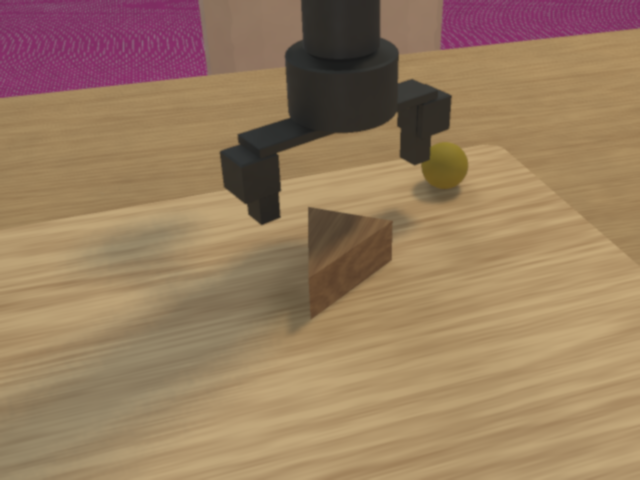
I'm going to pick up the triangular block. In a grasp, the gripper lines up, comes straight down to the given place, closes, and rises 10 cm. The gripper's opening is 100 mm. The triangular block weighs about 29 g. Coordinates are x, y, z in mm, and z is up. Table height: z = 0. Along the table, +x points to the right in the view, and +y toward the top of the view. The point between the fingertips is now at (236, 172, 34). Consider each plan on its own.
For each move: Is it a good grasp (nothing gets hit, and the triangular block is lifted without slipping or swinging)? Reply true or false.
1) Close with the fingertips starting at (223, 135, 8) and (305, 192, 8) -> false
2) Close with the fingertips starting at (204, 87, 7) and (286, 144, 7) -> true
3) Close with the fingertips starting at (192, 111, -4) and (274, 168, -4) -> false
